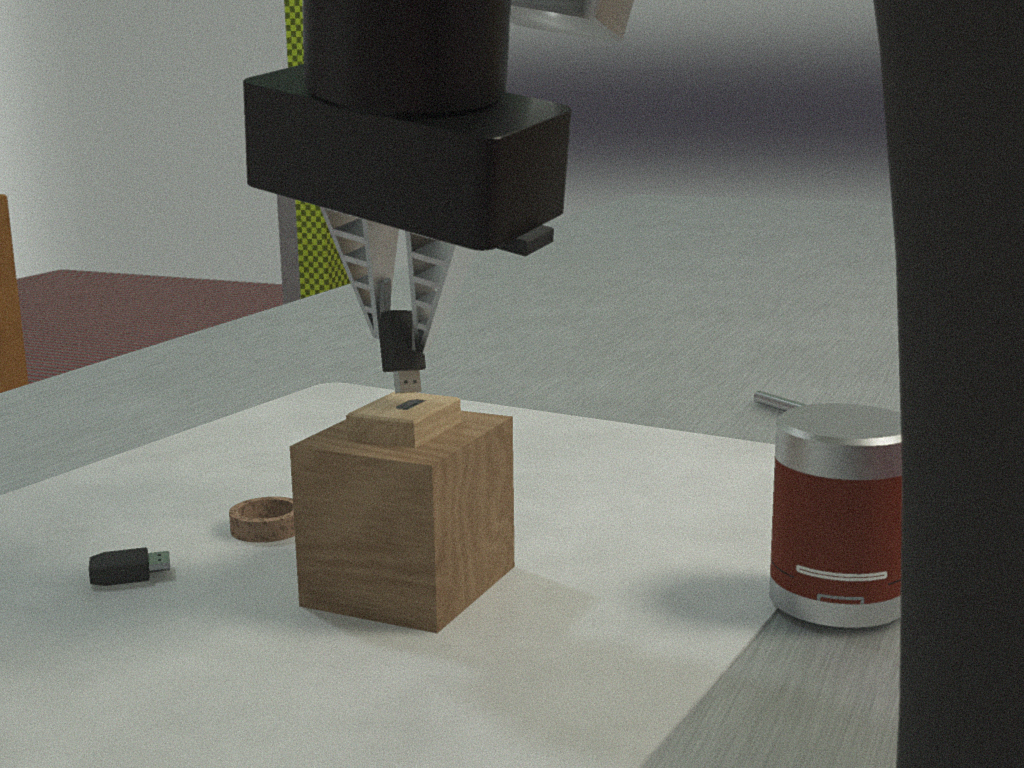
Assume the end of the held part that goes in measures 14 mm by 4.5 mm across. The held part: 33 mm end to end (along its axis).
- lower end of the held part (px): (406, 392)
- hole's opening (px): (409, 404)
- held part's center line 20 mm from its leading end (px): (401, 343)
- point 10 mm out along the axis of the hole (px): (408, 380)
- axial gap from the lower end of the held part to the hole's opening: 5 mm
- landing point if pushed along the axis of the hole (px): (407, 405)
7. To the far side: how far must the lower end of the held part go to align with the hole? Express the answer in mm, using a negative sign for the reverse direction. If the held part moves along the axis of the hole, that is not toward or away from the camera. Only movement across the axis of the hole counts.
2
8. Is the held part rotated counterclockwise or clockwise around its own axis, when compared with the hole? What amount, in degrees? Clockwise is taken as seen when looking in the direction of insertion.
7 degrees clockwise
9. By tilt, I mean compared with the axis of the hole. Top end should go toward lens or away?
toward
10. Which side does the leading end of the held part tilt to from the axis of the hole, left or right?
right
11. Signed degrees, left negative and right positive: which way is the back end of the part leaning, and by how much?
-4°
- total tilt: 17 degrees
